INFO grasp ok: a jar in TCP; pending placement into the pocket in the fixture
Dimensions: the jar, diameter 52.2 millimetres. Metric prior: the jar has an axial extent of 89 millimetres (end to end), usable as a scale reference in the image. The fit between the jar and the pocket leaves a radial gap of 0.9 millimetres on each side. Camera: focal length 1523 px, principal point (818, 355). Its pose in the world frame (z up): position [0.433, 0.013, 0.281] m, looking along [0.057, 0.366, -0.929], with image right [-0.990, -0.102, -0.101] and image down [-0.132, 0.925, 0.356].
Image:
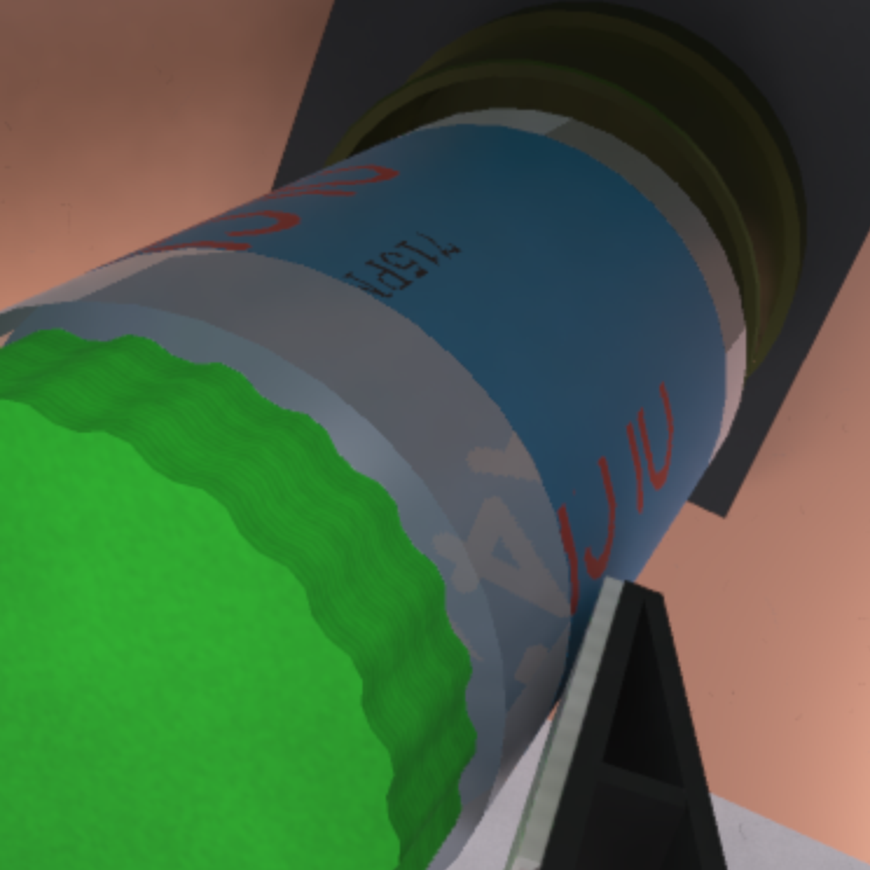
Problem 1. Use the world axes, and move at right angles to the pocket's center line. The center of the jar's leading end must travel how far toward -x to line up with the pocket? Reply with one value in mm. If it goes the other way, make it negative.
-3.3

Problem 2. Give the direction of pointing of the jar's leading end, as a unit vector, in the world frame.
[-0.09, 0.02, -1.00]

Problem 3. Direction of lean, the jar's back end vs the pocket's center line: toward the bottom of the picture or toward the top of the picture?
Up

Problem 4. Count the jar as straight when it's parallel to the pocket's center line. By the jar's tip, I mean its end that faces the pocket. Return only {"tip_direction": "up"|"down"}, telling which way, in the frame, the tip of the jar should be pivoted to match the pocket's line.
{"tip_direction": "up"}

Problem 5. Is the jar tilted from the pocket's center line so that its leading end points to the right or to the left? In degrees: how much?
Right, 5 degrees

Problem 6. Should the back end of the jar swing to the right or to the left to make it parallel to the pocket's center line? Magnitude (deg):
Right, 5 degrees

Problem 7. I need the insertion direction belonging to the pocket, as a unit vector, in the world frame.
[0.00, 0.00, -1.00]

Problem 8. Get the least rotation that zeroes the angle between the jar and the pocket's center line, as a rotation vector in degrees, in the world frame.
[-1, -5, 0]
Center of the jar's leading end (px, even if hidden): (534, 326)
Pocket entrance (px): (527, 295)
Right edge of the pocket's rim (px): (744, 302)
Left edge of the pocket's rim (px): (316, 288)
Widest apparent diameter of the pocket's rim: 444 px
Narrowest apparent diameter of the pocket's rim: 397 px
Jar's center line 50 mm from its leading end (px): (329, 503)
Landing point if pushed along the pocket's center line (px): (553, 303)
